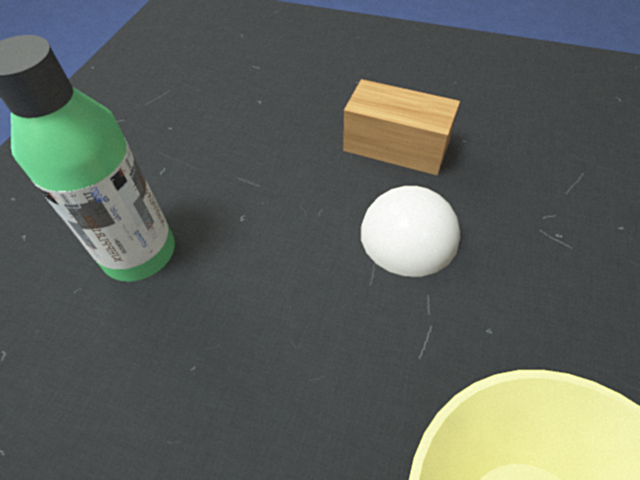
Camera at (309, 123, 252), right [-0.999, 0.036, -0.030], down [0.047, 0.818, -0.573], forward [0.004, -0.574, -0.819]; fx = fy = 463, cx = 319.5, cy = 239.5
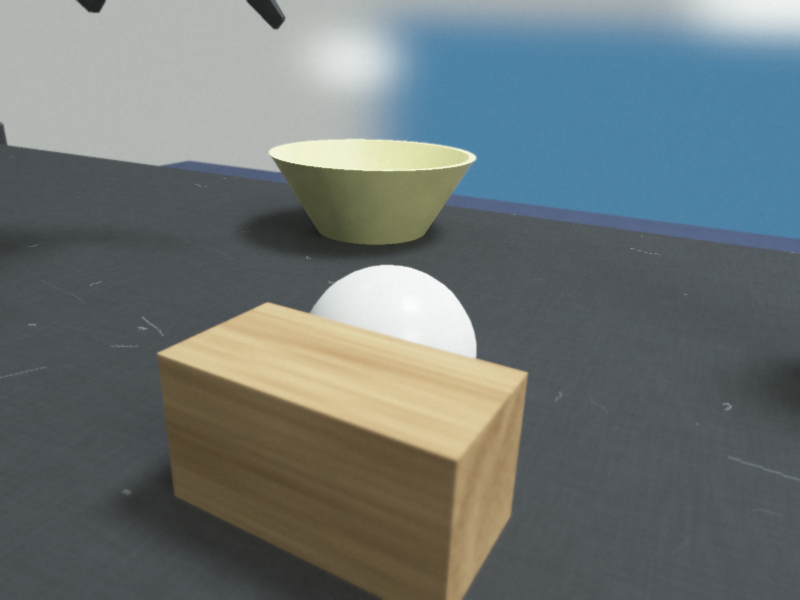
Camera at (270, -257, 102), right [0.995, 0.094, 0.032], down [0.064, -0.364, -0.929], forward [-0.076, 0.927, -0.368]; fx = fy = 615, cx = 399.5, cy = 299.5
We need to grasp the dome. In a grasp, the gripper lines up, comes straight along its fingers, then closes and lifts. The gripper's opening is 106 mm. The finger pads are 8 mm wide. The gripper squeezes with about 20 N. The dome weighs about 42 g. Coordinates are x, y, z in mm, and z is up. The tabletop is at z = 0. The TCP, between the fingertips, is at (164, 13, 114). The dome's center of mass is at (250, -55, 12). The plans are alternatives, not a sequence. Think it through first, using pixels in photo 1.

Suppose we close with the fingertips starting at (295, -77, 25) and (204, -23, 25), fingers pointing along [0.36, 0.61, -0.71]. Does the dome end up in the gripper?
Open fingertips: (340, 188) and (502, 251)
Their height above the table: 25 mm
Way in: clear.
The fingers overlap it by 13 mm from their tips.
They meet a corner or a slope.
That's too steep for friction to hold.
Answer: No.

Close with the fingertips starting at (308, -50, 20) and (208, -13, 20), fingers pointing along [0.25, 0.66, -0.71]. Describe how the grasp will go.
Open fingertips: (323, 226) and (497, 269)
Their height above the table: 20 mm
Way in: clear.
The fingers overlap it by 19 mm from their tips.
They meet a corner or a slope.
That's too steep for friction to hold.
Answer: It slips out as the fingers close.
